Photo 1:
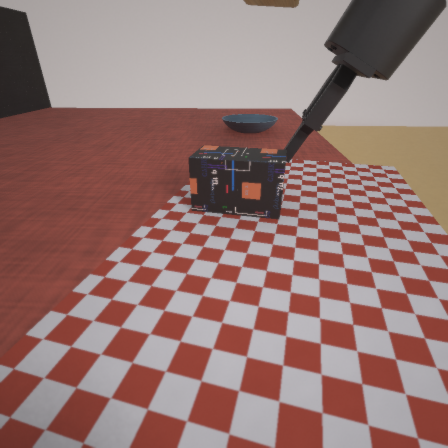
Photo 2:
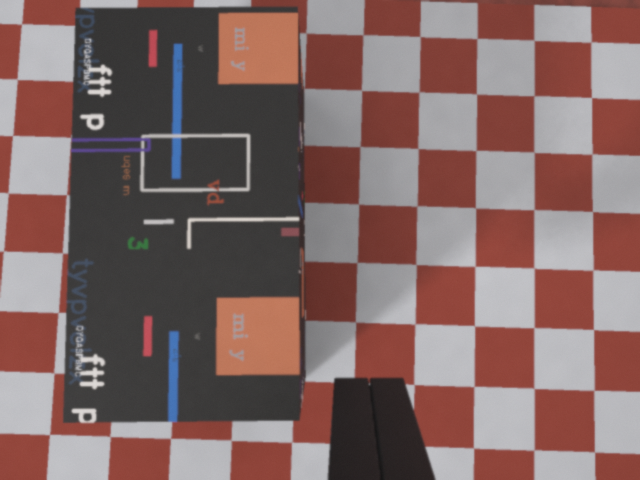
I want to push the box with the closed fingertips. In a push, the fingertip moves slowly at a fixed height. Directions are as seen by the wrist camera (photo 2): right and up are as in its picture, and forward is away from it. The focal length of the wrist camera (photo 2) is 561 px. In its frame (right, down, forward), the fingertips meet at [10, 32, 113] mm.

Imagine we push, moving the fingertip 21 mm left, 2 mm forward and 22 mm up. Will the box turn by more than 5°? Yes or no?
Yes

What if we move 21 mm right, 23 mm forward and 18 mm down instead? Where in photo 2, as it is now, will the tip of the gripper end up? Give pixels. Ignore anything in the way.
[448, 445]

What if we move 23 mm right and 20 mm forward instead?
[458, 373]

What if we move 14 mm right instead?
[439, 397]

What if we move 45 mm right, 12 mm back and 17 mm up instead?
[623, 322]
